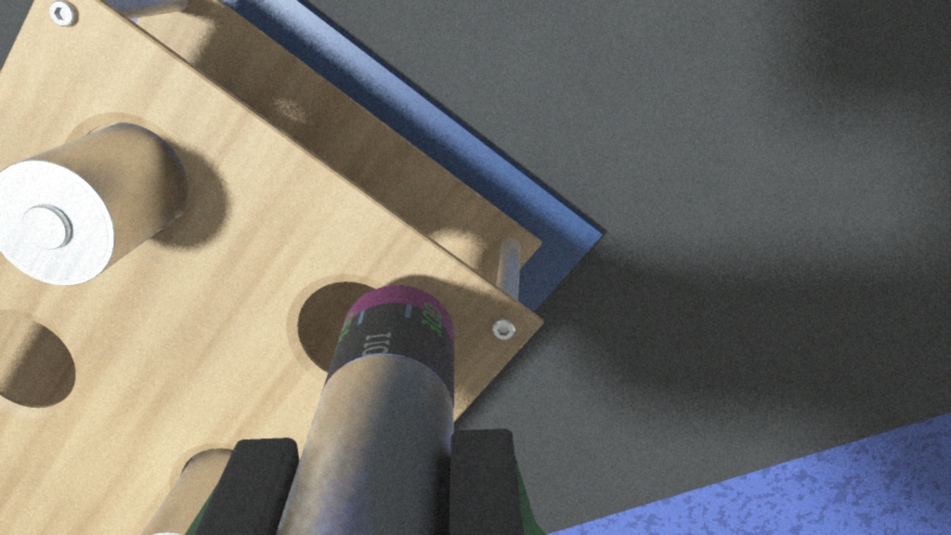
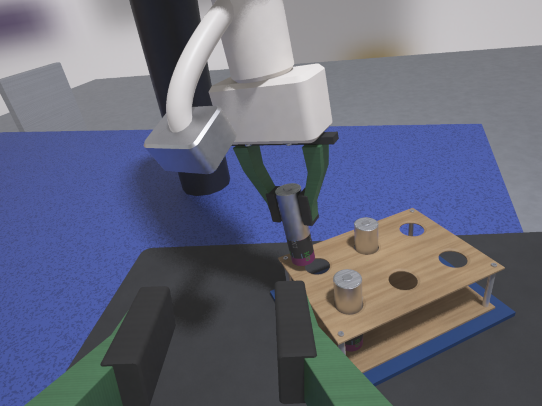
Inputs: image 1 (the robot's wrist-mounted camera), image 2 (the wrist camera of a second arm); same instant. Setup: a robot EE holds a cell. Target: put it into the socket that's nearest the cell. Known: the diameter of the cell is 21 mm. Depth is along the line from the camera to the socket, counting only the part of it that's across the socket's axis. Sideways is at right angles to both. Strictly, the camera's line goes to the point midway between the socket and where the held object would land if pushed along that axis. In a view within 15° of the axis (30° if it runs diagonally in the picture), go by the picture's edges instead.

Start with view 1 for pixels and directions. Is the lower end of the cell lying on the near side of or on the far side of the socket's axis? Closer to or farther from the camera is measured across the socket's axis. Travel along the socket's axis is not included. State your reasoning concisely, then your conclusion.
View 1: tip at (399, 335), socket at (350, 334)
View 2: tip at (303, 258), socket at (317, 265)
Let g be the gap along the axis, d the offset away from view 1's camera, and s the offset to the right in view 1
s ≈ 8.6 mm
In view 1 it looks -3.7 mm out along the axis: 0.5 g + 0.86 d - 0.05 s = -3.7
In view 2 it looks 6.6 mm out along the axis: 0.76 g + 0.41 d + 0.51 s = 6.6
Solving: g = 7.2 mm, d = -8.0 mm
So: Near side

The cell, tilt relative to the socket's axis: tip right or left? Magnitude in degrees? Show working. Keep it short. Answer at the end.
Tip at (399, 335)
50 mm back along its center line: (369, 514)
If it were straight, that would be at (334, 515)
The difference has a component of 32.3 px right
At about 7.86 px/mm, that's 32.3 / 7.86 = 4.1 mm
Its back end leans asin(4.1 / 50) = 5° that way, so its tip points left
So: Left, 5°

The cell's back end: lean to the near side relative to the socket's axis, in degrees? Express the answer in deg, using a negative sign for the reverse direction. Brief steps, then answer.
If it were straight, the cell would be seen about 29° from end-on
It's seen about 27° from end-on
Its back end leans 29 - 27 = 2° to the near side, so its tip points to the far side
So: 2
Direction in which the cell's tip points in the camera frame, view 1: [-0.02, -0.38, 0.93]
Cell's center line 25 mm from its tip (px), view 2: (298, 235)
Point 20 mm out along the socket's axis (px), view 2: (315, 247)
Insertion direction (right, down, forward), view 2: [0.14, 0.85, 0.51]
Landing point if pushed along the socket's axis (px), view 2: (304, 264)
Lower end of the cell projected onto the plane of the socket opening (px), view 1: (405, 318)
